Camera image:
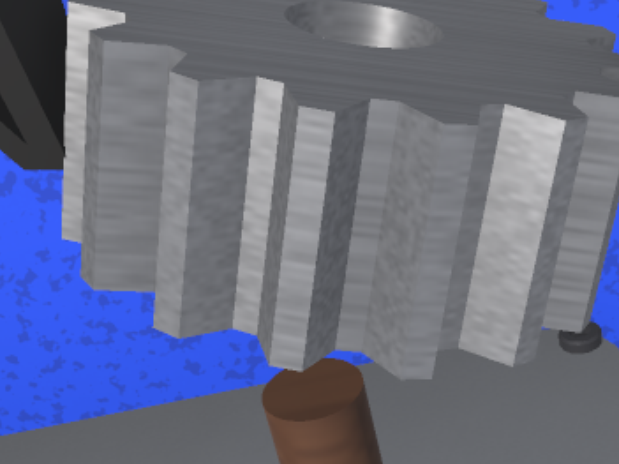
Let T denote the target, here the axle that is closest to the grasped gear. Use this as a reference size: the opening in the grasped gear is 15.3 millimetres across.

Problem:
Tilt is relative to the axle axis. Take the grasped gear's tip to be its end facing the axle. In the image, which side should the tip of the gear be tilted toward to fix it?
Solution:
Right
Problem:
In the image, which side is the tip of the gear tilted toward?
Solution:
Left
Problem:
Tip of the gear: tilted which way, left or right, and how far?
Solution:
19° to the left
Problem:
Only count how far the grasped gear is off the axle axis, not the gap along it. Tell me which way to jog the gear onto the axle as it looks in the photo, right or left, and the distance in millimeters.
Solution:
Left, 5.9 millimeters
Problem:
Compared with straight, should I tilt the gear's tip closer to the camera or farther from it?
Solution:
Farther from the camera.
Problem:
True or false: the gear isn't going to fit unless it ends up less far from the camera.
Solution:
False
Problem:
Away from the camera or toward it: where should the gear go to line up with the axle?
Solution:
Away from it
